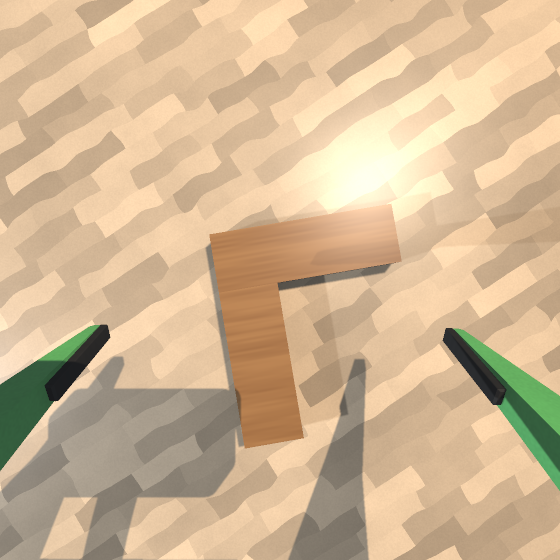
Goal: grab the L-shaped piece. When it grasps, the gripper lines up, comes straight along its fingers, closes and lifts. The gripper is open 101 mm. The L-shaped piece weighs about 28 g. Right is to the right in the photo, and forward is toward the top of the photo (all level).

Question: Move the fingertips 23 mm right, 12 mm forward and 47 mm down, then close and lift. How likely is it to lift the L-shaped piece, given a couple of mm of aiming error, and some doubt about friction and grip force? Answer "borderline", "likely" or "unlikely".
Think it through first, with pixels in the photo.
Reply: Open fingertips: [215, 290] and [443, 292]
Their height above the table: 7 mm
Way in: clear.
The fingers overlap it by 8 mm from their tips.
Width at the pads: 36 mm
Once gripped, the pads press on it head-on.
Weight: about 28 g
Center of mass: [285, 300]
The pads can hold that.
Answer: likely

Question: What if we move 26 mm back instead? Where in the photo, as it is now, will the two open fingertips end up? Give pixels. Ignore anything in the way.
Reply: [108, 417] and [444, 419]

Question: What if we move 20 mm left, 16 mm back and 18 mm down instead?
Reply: [77, 371] and [363, 373]
